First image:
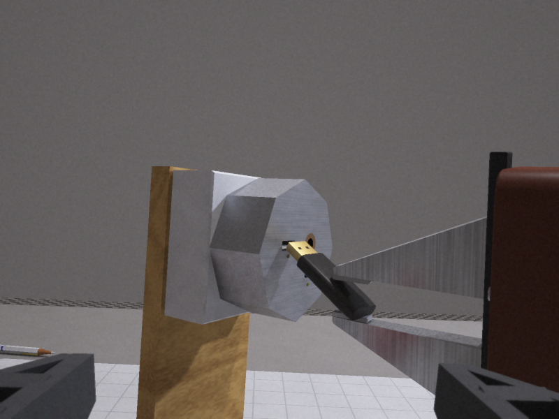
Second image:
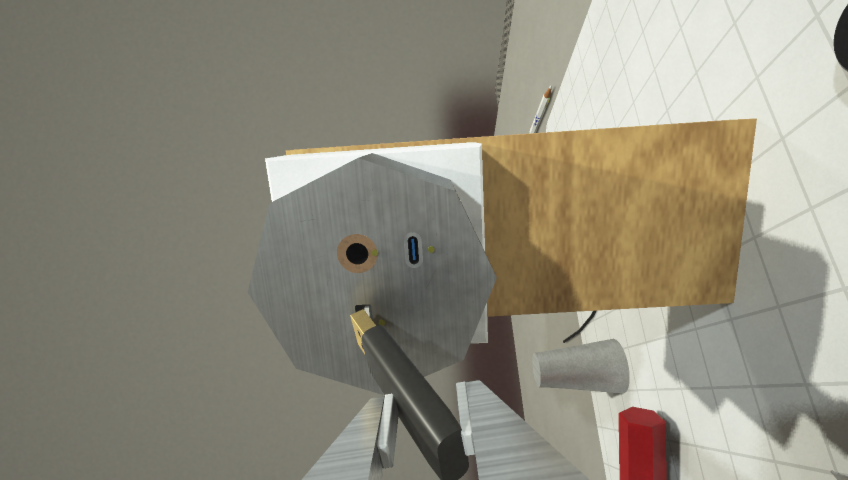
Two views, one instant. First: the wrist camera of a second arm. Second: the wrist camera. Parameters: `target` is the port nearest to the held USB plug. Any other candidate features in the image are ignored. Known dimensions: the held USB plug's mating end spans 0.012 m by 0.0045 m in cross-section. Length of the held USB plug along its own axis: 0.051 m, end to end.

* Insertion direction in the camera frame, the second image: [0.01, -0.25, 0.97]
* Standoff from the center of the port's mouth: 3.7 mm
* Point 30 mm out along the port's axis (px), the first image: (341, 251)
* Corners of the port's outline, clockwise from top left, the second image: (354, 305), (371, 304), (374, 341), (358, 342)
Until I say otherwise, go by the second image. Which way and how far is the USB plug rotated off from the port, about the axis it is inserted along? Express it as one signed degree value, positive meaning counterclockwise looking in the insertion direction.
+7°
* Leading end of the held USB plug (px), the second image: (360, 326)
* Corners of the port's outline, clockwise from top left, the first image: (282, 241), (295, 240), (294, 250), (281, 251)
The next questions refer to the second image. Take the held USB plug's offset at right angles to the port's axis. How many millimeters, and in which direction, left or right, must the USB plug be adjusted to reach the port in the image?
0.9 mm, right
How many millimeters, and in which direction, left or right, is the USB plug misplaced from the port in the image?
0.9 mm, left
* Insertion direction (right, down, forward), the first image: [-0.84, -0.06, 0.54]
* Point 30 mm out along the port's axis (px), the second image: (346, 377)
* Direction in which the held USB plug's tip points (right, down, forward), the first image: [-0.57, -0.54, 0.62]
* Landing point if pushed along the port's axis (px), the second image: (362, 321)
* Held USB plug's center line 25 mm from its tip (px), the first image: (326, 275)
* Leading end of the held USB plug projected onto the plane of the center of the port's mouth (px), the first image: (289, 244)
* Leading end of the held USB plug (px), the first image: (295, 245)
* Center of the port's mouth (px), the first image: (288, 245)
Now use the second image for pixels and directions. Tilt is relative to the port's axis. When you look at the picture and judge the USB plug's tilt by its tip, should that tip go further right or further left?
The tip should go further right.
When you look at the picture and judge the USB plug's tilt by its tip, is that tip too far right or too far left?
The tip is too far left.
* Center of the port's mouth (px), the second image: (364, 323)
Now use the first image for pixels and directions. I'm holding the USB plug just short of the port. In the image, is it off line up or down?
up
